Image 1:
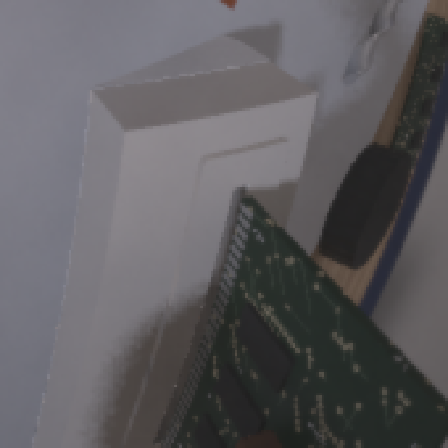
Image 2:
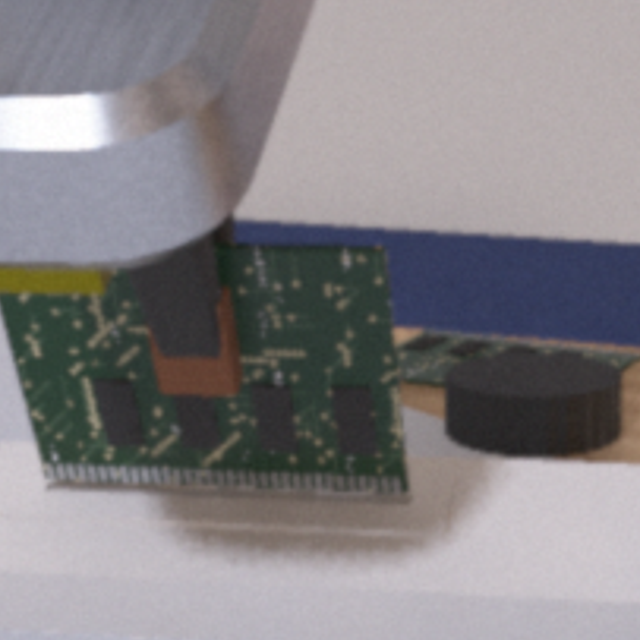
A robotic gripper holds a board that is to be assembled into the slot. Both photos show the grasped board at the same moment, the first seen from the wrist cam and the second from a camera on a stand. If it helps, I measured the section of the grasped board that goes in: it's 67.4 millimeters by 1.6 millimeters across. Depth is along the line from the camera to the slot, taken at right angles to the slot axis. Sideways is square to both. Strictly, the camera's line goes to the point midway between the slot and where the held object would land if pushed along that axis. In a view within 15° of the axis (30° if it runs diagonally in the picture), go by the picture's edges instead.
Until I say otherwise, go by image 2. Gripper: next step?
It's lined up and straight, so push it straight in.
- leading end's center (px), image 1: (202, 345)
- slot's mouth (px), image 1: (198, 339)
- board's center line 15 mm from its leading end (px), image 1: (236, 401)
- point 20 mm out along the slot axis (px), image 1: (244, 413)
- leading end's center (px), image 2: (224, 484)
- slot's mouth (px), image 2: (226, 492)
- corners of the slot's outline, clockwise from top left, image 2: (51, 480), (409, 495), (407, 504), (48, 489)
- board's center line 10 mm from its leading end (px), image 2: (216, 442)
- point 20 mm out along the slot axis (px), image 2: (210, 407)
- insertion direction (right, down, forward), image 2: [0.10, 0.72, 0.68]
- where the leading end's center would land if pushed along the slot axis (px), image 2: (226, 492)
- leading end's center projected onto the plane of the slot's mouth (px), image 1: (198, 339)
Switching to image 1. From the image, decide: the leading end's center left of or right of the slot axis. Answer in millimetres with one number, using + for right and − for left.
0.0
